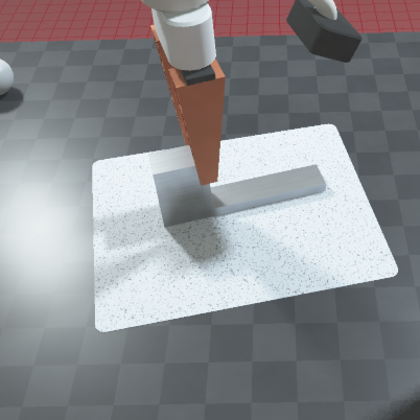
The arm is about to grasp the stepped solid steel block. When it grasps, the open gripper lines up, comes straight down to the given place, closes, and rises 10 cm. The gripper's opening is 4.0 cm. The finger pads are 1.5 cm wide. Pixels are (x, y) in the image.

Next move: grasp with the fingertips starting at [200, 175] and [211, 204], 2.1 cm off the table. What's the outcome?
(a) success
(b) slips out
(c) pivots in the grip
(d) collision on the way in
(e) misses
a
